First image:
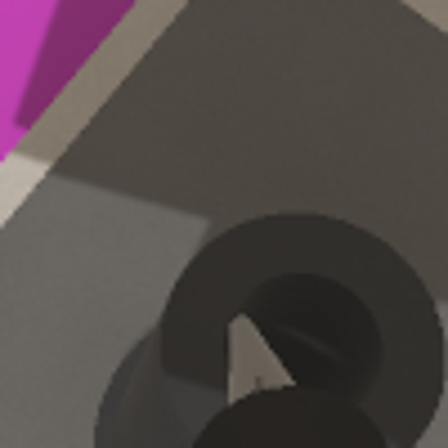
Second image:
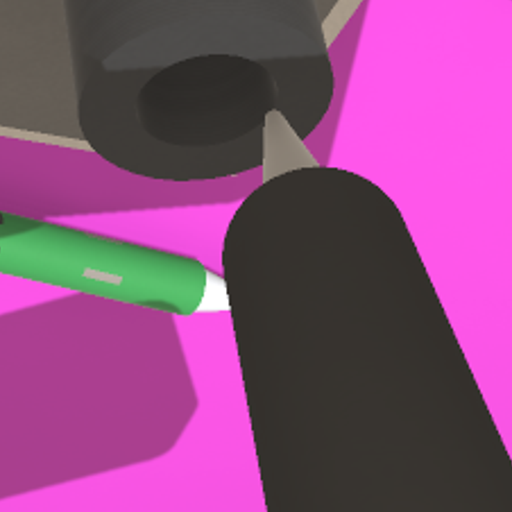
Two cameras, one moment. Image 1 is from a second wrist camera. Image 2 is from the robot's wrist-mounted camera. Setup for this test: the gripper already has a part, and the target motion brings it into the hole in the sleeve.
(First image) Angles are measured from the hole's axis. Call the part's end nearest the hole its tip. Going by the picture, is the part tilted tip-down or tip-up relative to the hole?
tip-up
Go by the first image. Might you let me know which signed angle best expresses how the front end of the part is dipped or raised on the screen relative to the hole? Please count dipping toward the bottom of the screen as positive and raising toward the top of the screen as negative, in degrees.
-34°
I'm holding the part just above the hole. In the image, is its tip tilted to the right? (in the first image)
Yes
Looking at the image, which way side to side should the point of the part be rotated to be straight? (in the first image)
Left
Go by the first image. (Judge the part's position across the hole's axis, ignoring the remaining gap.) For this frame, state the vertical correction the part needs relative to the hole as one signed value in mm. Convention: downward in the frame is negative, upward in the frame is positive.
-1 mm
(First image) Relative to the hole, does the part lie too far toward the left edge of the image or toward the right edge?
It lies too far toward the left edge.
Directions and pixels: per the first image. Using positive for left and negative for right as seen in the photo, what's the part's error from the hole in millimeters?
+6 mm
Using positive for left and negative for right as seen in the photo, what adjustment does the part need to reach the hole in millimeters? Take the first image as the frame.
-6 mm
